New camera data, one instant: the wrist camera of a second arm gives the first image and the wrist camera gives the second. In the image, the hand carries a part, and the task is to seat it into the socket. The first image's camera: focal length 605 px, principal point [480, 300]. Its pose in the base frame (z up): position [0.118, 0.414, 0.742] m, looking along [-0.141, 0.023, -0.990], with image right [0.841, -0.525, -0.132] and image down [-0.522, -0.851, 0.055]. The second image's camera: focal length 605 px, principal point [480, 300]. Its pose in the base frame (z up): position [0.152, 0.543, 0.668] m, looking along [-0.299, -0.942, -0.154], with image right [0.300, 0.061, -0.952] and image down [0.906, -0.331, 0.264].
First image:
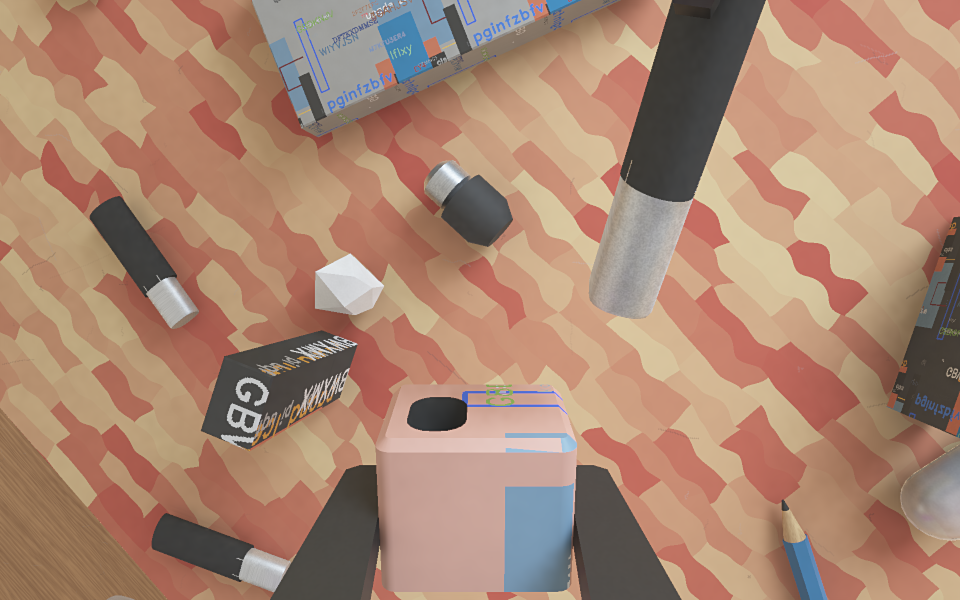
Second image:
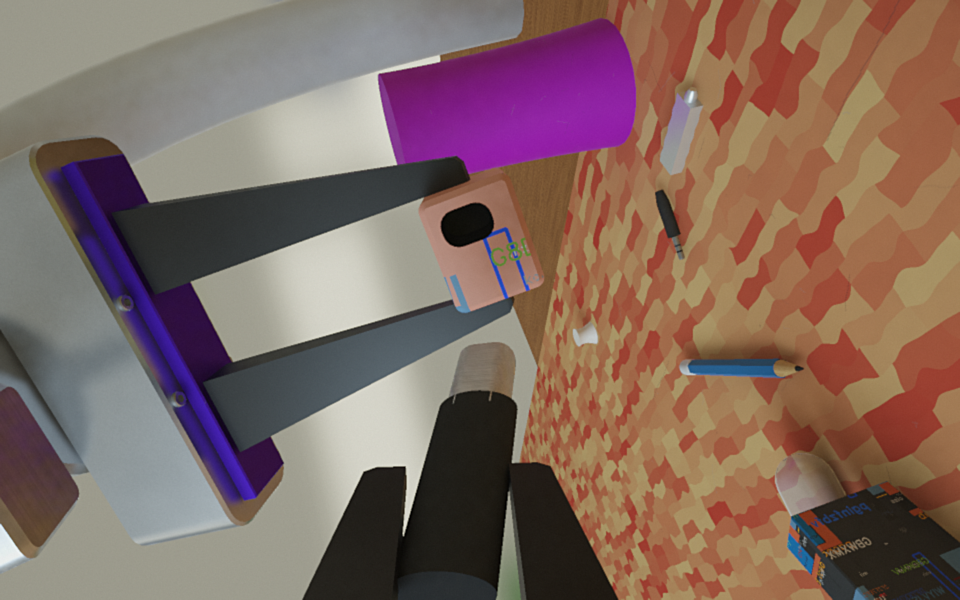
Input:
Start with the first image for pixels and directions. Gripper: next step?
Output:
Tilt the part's tail end 11.6 deg left and 13.1 deg away from the camera, pivoting on its tip. Turn it 8.8 deg counterclockwise, as seen from its tail end. Move the part 28.4 mm left and 3.6 mm away from the camera. Then guide it straight in.
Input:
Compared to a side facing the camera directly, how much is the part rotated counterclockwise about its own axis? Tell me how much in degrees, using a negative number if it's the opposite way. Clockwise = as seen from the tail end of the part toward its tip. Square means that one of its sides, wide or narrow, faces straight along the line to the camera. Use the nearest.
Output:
9.2
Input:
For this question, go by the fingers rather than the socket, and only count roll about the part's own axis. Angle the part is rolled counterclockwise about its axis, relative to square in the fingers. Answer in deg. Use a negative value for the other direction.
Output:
12.3
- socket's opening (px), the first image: [437, 412]
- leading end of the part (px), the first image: [618, 297]
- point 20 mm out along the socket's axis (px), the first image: [435, 298]
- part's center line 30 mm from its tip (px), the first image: [685, 94]
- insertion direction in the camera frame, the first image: [0.00, 0.97, 0.24]
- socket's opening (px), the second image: [467, 225]
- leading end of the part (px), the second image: [487, 358]
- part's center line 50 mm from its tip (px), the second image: [452, 537]
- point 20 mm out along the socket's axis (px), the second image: [468, 238]
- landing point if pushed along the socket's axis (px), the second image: [484, 329]
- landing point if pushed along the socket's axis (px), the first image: [610, 428]
